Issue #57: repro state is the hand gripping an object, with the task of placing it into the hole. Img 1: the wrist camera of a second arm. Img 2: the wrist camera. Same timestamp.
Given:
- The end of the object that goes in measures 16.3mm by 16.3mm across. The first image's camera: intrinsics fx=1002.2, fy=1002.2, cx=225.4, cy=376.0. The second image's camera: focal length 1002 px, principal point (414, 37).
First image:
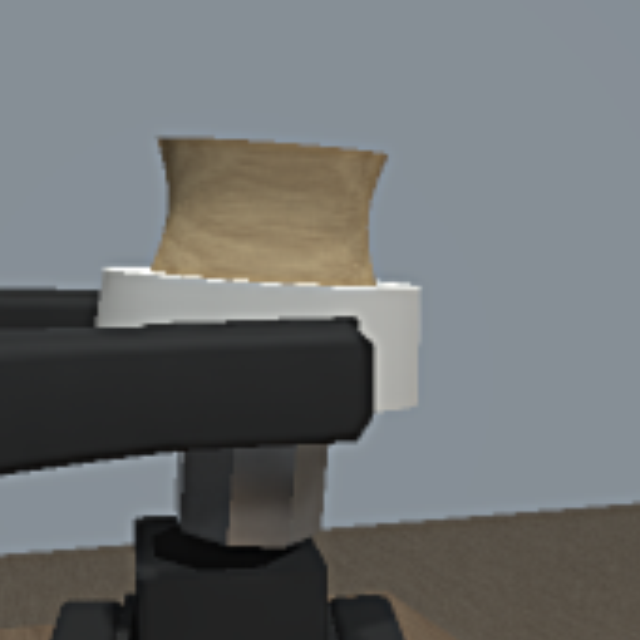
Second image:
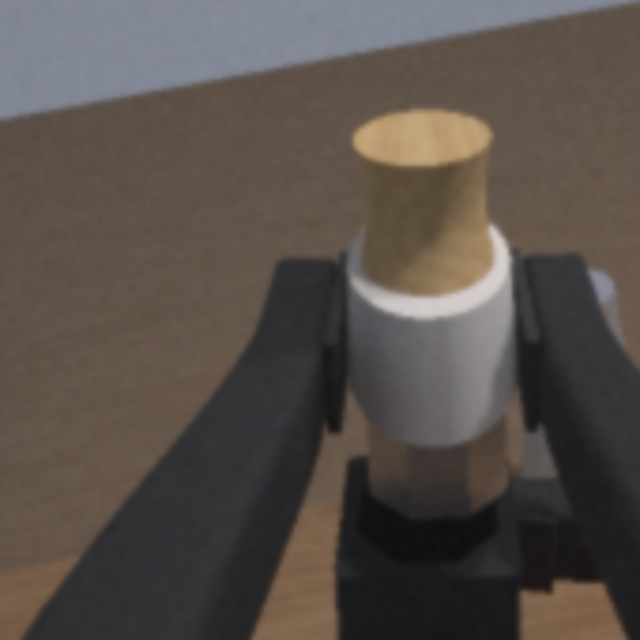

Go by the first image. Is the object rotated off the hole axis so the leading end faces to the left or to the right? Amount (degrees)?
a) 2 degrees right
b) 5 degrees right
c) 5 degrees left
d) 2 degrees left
c
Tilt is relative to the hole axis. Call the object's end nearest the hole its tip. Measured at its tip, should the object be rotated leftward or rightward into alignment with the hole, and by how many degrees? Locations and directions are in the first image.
Rightward, 5°
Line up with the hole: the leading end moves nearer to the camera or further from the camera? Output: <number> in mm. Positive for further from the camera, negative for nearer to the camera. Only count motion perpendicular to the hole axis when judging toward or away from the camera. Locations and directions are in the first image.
1.1
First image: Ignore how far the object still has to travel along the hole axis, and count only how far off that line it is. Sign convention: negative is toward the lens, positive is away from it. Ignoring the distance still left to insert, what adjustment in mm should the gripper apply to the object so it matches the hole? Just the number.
1.1
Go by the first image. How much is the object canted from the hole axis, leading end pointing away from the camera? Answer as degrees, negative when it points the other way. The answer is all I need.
-2
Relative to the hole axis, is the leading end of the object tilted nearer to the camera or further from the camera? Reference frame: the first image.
Nearer
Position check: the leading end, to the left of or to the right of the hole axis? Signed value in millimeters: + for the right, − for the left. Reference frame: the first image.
2.6
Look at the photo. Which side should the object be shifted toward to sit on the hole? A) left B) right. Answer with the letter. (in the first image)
A
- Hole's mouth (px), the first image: (224, 541)
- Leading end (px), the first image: (246, 524)
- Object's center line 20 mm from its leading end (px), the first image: (258, 354)
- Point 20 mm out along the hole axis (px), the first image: (220, 375)
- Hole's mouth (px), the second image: (427, 511)
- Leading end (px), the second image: (438, 479)
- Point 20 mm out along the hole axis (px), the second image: (424, 361)
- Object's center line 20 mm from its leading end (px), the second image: (431, 323)
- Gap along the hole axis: 2.5 mm
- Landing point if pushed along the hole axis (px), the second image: (438, 497)
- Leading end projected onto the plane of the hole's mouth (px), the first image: (246, 544)
